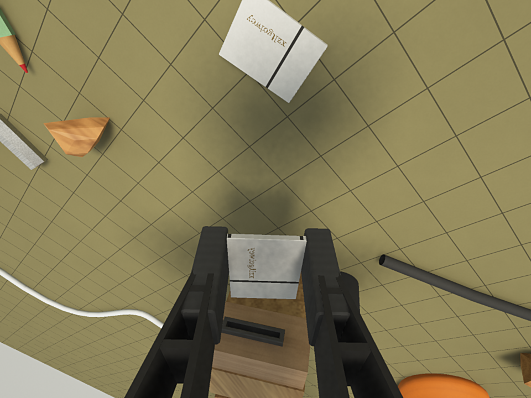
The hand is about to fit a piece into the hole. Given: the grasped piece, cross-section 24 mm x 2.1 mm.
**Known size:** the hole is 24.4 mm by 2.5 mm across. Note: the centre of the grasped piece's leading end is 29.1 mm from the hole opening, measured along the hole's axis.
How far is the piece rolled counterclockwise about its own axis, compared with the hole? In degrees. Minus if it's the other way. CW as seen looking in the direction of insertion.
12
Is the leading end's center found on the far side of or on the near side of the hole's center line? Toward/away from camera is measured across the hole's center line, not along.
Near side
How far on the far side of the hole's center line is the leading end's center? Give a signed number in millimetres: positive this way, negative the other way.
-1.9
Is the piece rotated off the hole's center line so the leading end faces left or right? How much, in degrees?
Left, 1 degree
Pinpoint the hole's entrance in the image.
(252, 329)
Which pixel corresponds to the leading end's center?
(263, 296)
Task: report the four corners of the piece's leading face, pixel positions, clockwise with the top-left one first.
(231, 292), (295, 294), (295, 299), (230, 297)
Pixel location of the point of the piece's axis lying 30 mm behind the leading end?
(266, 241)
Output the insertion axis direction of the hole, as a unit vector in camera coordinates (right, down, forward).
[-0.02, 0.78, 0.63]
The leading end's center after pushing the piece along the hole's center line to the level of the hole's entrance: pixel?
(262, 333)
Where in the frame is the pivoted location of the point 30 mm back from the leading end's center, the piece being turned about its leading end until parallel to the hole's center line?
(264, 241)
